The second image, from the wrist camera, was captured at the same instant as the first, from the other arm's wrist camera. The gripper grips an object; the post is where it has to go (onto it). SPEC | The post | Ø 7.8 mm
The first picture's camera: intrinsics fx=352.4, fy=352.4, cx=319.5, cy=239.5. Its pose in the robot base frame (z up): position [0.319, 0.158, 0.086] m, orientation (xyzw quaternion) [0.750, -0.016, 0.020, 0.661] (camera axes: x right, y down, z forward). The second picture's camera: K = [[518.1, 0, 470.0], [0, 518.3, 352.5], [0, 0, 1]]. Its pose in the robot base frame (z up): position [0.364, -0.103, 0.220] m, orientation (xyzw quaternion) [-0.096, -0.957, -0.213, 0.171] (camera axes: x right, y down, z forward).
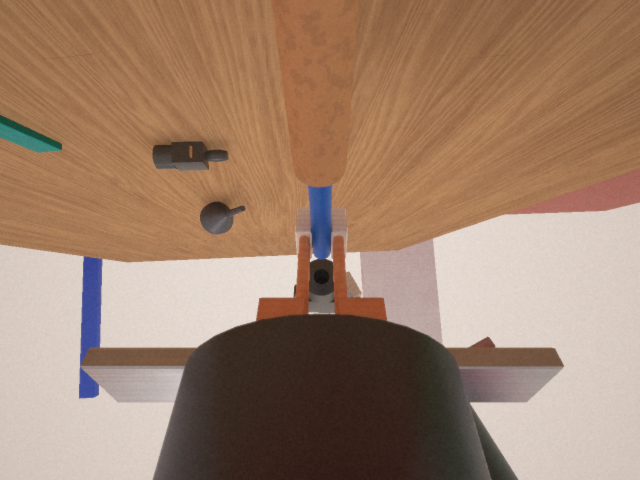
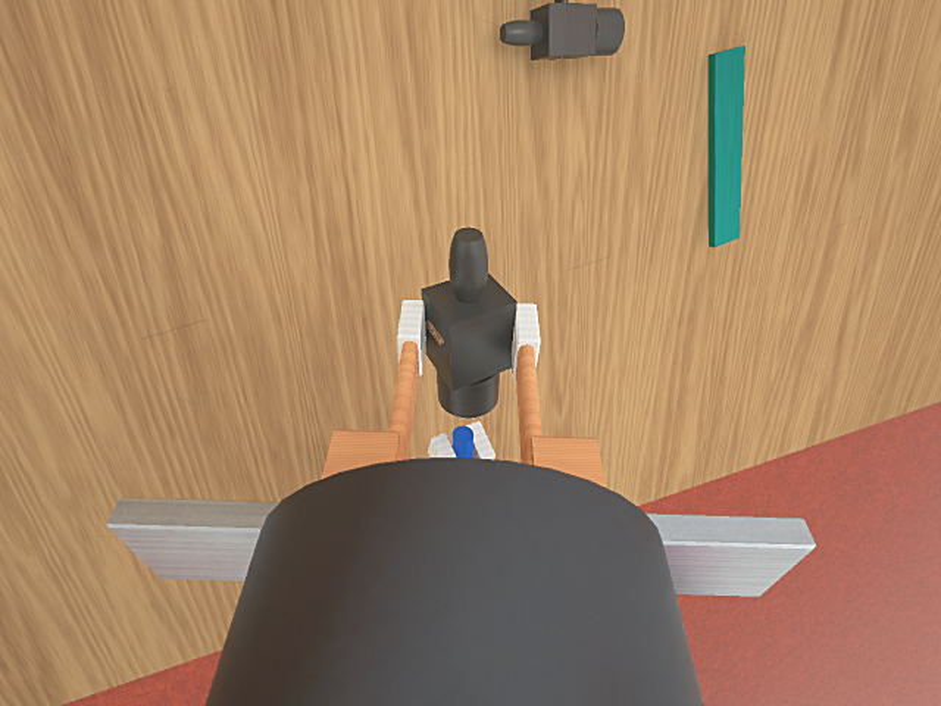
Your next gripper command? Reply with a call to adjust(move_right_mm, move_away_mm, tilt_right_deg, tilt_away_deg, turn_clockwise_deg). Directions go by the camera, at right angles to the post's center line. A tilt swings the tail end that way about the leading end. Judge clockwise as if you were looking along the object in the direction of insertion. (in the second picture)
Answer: adjust(-1.4, 1.9, 1, -2, 0)
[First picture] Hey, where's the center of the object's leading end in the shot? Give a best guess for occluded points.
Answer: (321, 276)
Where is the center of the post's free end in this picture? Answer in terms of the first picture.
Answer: (321, 251)
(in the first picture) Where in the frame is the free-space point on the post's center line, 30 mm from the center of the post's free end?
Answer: (322, 276)
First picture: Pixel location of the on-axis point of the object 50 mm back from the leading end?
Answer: (322, 302)
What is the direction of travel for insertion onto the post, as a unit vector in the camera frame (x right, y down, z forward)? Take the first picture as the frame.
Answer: [-0.02, -0.46, -0.89]
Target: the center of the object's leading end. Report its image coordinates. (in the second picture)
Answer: (468, 395)
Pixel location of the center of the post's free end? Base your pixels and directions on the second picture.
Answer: (463, 434)
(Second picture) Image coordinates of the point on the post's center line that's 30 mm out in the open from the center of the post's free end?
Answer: (464, 378)
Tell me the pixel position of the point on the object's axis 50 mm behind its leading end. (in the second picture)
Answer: (468, 263)
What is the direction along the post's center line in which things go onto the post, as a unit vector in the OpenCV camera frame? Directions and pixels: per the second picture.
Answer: [-0.03, 0.70, 0.71]
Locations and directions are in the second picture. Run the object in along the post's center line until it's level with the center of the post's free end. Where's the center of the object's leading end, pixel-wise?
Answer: (466, 438)
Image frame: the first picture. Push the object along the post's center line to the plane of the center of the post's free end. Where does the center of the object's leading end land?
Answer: (320, 256)
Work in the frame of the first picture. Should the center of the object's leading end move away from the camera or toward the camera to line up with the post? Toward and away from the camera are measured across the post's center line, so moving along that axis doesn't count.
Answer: Away
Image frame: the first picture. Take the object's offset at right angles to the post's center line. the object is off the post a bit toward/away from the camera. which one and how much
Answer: toward, 2.3 mm
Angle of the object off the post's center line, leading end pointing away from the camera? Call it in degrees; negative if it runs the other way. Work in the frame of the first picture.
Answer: -3
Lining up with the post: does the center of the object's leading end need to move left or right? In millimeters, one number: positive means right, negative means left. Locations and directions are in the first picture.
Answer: 0.5
